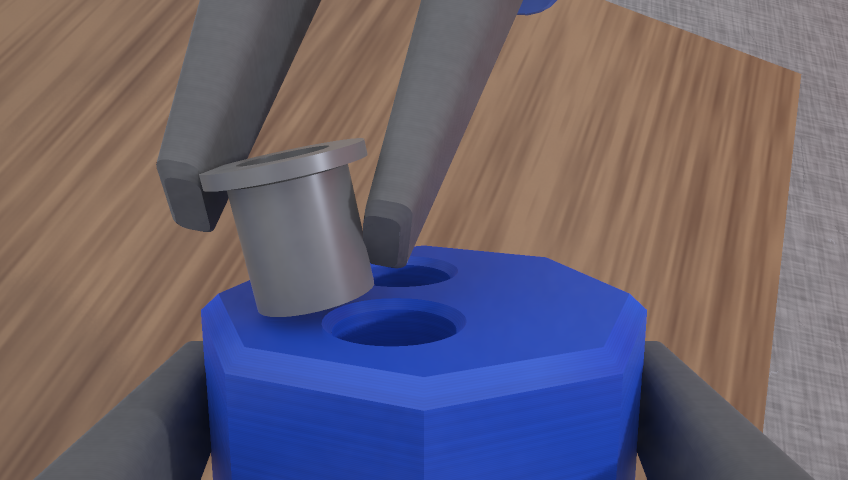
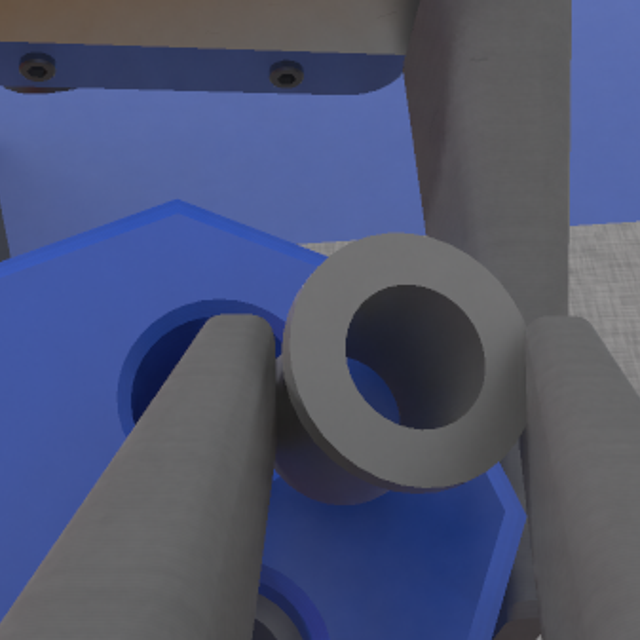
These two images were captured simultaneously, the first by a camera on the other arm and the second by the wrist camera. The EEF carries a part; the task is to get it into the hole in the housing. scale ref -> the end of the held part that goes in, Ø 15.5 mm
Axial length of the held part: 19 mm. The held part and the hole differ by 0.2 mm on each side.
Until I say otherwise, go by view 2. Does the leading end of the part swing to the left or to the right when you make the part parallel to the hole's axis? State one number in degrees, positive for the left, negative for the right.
-11
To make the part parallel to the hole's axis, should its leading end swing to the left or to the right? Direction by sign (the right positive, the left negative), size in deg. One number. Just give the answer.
+11
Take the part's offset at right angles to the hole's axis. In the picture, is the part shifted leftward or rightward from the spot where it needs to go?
It's shifted rightward.
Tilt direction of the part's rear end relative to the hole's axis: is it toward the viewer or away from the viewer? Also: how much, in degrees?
away, 3°
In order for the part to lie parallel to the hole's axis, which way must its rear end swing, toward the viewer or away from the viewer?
toward
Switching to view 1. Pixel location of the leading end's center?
(316,295)
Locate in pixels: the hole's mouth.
(394,320)
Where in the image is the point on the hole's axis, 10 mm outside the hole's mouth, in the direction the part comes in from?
(393,243)
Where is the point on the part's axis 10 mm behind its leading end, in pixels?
(298,221)
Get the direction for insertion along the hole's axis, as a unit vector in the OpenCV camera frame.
[0.00, 0.97, 0.23]
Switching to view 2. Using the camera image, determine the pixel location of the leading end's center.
(338,419)
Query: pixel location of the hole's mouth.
(220,394)
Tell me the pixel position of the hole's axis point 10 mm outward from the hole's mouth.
(228,359)
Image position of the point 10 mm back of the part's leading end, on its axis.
(377,387)
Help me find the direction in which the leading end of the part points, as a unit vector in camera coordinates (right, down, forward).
[-0.38, 0.41, 0.83]
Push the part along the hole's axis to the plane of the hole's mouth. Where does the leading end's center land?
(335,426)
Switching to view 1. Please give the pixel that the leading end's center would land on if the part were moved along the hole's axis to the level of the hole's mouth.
(317,312)
